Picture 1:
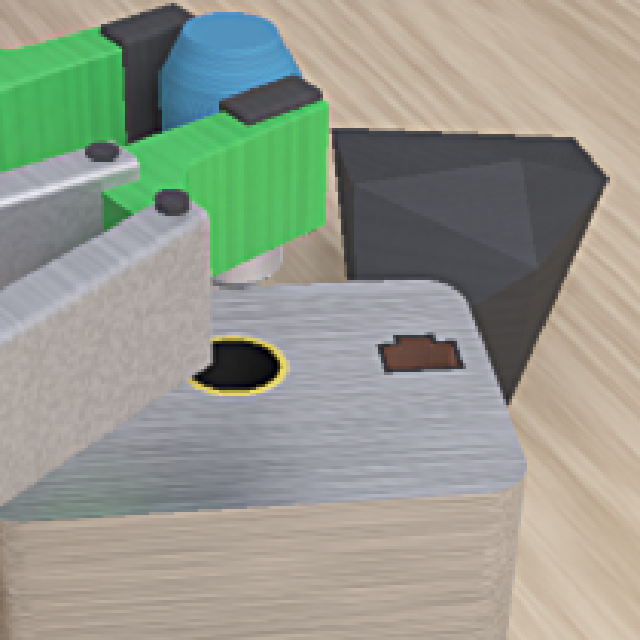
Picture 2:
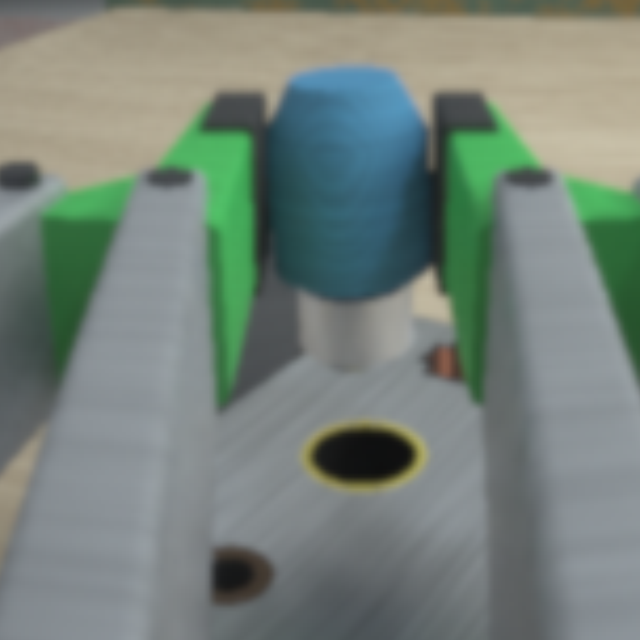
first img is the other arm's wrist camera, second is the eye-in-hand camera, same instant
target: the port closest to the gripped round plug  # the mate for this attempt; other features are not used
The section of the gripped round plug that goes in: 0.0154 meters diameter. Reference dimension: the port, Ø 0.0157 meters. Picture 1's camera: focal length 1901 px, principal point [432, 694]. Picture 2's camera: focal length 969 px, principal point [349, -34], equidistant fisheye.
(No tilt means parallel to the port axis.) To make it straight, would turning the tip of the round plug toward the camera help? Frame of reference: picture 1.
No

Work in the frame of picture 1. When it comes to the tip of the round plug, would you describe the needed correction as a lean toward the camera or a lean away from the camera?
Away

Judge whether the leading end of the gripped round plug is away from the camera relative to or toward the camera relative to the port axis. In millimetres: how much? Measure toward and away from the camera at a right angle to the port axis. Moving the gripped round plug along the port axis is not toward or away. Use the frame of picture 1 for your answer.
1 mm away
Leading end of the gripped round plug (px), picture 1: [234, 272]
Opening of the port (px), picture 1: [233, 365]
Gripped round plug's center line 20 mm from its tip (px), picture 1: [232, 154]
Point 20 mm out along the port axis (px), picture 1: [232, 258]
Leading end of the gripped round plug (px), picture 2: [358, 353]
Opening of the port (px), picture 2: [363, 454]
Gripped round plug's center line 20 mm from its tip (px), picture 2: [350, 220]
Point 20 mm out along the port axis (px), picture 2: [361, 337]
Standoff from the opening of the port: 17 mm
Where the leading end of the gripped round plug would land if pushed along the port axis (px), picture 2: [360, 451]
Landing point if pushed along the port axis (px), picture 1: [235, 363]
